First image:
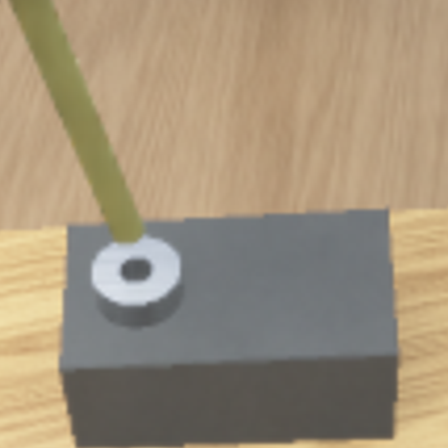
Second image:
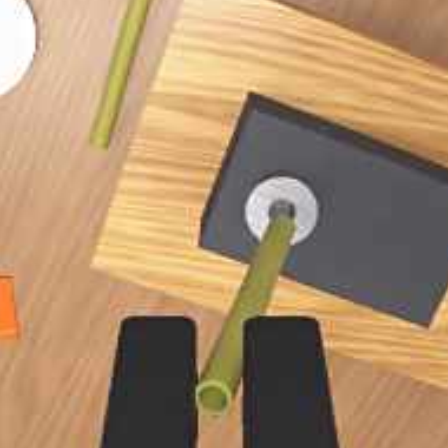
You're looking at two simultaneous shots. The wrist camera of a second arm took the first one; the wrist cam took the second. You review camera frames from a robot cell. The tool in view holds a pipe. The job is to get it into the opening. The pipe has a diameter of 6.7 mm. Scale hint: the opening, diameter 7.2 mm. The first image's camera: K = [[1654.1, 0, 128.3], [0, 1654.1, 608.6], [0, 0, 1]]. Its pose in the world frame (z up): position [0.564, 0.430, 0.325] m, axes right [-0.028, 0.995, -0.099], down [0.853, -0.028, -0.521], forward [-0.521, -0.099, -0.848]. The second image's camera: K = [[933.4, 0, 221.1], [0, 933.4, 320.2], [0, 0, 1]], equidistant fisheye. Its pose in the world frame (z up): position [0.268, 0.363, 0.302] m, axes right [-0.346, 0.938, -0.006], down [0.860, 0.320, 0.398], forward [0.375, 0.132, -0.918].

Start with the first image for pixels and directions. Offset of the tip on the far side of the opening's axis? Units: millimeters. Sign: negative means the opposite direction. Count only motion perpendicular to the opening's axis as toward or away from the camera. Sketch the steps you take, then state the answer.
The first image: tip at [128, 231], opening at [136, 270]
The second image: tip at [281, 227], opening at [281, 212]
Let g be the gap along the axis, d the offset away from the first image's camera, and s the offset to the right in the first image
s ≈ -0.5 mm
In the first image it looks 7.6 mm out along the axis: 0.69 g + 0.73 d = 7.6
In the second image it looks 3.7 mm out along the axis: 0.29 g - 0.87 d + 0.39 s = 3.7
Solving: g = 11.6 mm, d = -0.6 mm
=> -0.6
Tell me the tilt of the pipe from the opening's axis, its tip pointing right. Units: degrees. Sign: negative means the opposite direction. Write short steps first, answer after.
Tip at [128, 231]
50 mm back along its center line: [52, 52]
If it were straight, that would be at [99, 25]
The difference has a component of 50.2 px left
At about 5.79 px/mm, that's 50.2 / 5.79 = 8.7 mm
Its back end leans asin(8.7 / 50) = 10° that way, so its tip points right
=> 10
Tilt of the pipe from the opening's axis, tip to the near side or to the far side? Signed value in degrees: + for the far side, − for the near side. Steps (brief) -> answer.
If it were straight, the pipe would be seen about 45° from end-on
It's seen about 41° from end-on
Its back end leans 45 - 41 = 4° to the near side, so its tip points to the far side
=> 4
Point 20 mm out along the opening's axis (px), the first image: [126, 198]
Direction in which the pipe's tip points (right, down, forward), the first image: [0.26, 0.42, 0.87]
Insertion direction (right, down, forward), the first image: [0.10, 0.52, 0.85]
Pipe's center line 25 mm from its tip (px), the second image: [266, 265]
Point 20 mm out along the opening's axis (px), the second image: [286, 236]
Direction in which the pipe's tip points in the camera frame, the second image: [0.19, -0.43, 0.88]
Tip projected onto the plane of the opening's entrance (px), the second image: [279, 213]
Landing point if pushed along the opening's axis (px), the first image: [134, 272]
